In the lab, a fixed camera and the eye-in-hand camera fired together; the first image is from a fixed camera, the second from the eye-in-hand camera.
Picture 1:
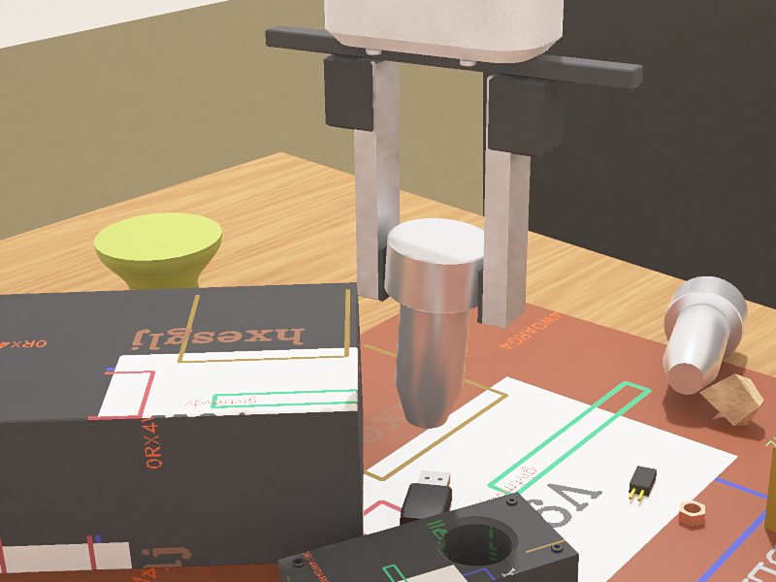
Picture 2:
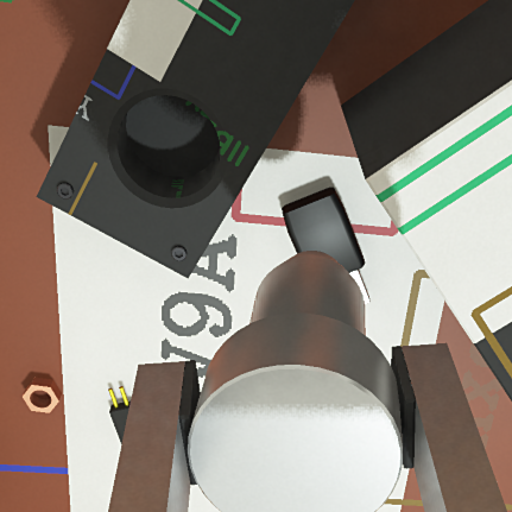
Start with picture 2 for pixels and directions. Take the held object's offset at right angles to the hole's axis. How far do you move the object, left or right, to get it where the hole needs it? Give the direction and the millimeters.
36 mm left
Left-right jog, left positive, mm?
36 mm
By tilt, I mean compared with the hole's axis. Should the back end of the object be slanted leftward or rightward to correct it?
It should be slanted rightward.
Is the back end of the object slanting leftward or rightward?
It slants leftward.
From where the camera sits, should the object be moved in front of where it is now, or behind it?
in front
